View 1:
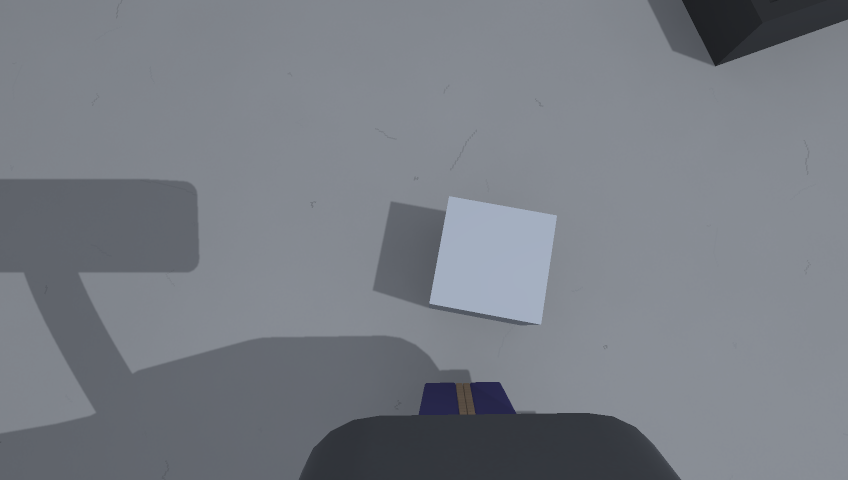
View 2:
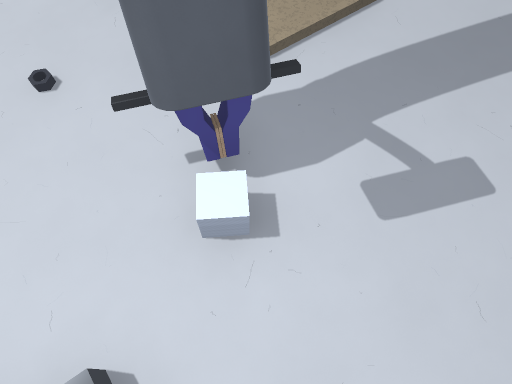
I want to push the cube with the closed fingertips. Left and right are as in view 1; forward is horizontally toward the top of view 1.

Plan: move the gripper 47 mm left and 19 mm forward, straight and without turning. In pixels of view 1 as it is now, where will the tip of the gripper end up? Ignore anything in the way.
[311, 350]

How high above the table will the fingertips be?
11 mm

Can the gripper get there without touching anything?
Yes
